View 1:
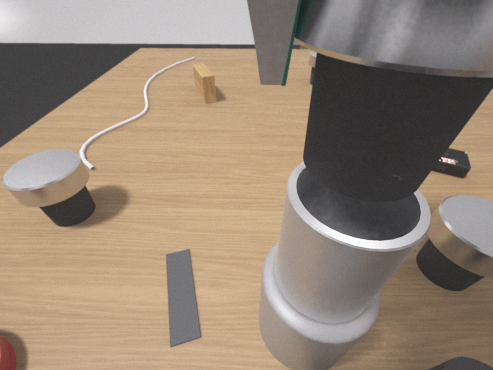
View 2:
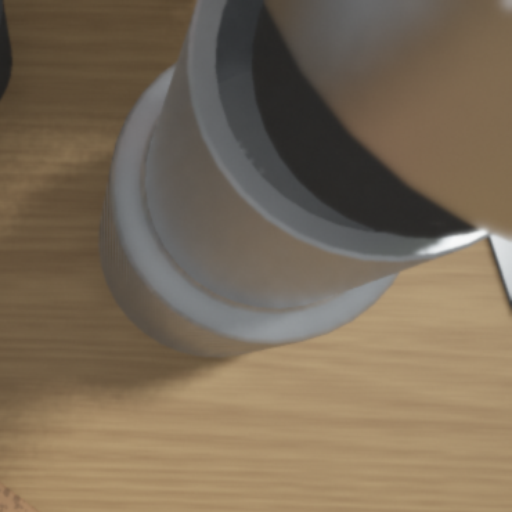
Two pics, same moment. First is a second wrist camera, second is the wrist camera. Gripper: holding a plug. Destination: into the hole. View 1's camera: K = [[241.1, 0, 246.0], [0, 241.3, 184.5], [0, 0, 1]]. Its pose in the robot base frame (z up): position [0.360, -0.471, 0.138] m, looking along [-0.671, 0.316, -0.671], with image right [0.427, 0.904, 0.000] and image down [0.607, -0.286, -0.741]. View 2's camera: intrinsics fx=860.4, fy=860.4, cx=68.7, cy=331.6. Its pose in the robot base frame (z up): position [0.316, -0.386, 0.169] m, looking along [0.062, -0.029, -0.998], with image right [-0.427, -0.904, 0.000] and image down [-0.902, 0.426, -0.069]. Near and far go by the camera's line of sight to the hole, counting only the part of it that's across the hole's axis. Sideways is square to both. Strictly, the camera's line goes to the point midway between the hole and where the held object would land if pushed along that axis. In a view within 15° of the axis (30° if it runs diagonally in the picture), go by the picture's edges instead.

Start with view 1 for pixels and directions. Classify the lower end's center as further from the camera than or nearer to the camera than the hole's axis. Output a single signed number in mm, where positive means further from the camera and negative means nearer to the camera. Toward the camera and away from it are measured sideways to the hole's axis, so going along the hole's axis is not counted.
+2.7
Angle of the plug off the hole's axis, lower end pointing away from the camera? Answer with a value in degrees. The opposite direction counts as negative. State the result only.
0
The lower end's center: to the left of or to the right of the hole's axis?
Left
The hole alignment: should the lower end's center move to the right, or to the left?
Right
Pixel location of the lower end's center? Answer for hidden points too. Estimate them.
[358, 162]
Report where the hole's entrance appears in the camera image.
[354, 191]
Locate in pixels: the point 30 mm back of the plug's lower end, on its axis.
[412, 23]
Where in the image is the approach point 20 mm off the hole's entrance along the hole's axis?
[383, 123]
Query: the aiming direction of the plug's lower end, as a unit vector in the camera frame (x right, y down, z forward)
[0.00, 0.74, 0.67]
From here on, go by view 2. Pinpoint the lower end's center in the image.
[426, 66]
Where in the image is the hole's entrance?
[388, 61]
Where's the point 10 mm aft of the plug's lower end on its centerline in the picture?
[485, 11]
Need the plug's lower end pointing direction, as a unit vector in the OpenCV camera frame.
[0.00, 0.07, 1.00]
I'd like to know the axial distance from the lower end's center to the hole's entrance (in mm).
7.4 mm
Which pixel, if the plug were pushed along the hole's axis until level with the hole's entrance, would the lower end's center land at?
[391, 97]
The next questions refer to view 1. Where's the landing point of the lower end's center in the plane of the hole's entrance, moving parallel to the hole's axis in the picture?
[350, 183]
